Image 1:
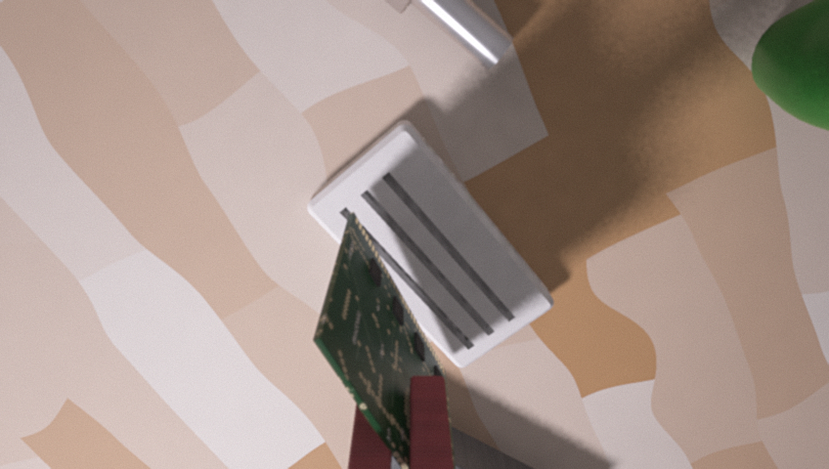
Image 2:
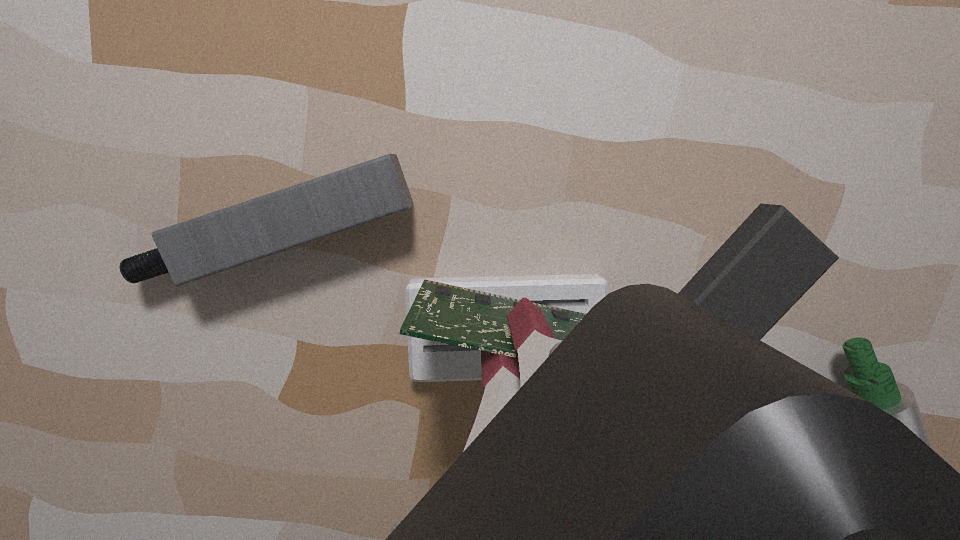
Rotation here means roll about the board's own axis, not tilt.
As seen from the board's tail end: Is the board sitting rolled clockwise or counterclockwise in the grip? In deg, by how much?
Counterclockwise, 27.3°
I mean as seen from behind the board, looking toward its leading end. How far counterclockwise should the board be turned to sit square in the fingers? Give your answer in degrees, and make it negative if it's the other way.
-27.3
